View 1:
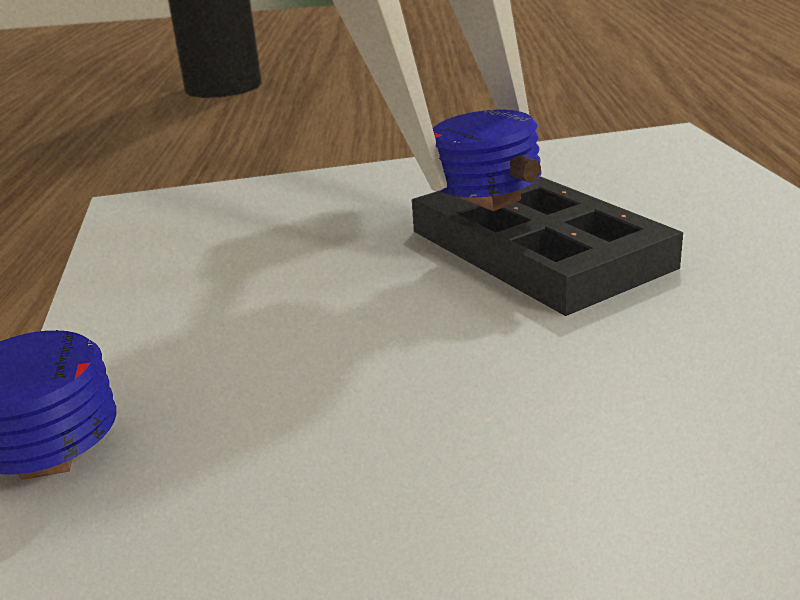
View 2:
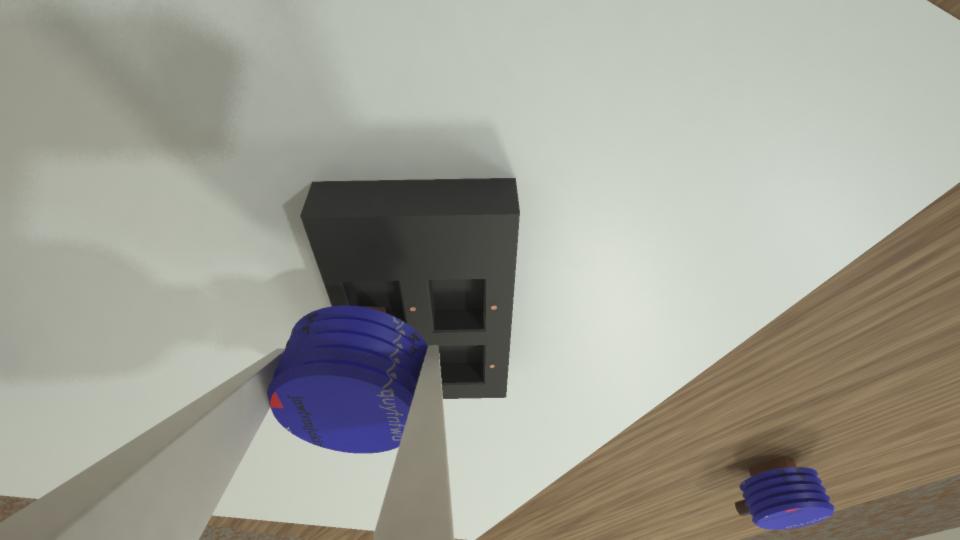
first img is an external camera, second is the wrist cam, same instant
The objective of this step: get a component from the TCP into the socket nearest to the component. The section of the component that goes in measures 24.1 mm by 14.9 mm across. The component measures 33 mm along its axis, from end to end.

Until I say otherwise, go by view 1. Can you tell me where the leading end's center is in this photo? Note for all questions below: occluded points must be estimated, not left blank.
[490, 199]
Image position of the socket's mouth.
[493, 216]
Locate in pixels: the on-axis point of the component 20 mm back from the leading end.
[484, 155]
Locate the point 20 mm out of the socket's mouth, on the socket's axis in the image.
[492, 172]
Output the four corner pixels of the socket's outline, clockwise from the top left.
[457, 212], [490, 202], [529, 220], [496, 231]
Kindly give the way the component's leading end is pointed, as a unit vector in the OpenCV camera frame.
[0.16, 0.87, 0.46]
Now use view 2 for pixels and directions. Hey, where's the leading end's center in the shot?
[368, 329]
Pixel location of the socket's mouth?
[376, 309]
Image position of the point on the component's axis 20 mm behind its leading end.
[354, 379]
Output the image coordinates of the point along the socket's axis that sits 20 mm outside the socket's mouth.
[368, 358]
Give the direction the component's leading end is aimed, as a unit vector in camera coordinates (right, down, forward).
[0.05, -0.69, 0.72]
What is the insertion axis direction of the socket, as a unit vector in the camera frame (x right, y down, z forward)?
[-0.02, -0.73, 0.68]
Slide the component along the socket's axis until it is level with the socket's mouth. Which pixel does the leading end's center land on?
[371, 310]
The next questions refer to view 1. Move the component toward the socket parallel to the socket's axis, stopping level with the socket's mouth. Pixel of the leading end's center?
[490, 217]
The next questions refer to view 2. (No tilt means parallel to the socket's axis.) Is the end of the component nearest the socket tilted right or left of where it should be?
right
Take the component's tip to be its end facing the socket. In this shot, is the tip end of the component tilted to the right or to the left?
It's tilted to the right.
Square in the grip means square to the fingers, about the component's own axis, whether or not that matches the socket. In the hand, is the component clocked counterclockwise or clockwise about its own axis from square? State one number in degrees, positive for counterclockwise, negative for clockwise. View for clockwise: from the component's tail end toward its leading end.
0
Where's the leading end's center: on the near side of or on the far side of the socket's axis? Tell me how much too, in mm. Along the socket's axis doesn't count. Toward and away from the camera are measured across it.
1 mm to the far side
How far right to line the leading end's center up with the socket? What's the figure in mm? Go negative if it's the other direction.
2
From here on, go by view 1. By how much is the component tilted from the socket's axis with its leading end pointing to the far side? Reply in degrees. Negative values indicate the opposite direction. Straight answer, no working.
0
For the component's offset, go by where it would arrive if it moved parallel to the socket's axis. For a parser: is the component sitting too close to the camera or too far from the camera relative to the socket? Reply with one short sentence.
It is too close to the camera.
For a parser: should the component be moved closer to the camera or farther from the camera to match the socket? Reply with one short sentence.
It should be moved farther from the camera.
